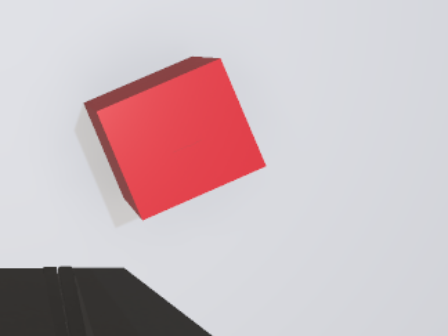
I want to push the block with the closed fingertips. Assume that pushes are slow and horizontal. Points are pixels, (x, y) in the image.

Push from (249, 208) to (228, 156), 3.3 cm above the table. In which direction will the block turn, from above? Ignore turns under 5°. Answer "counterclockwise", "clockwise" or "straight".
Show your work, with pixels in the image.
In the image, it goes mostly up.
The center of mass is at (169, 132). Projected to the push's height, it's at (178, 137).
The push's line passes right of the center of mass.
Pushing up, right of the center of mass, turns it counterclockwise.
Answer: counterclockwise
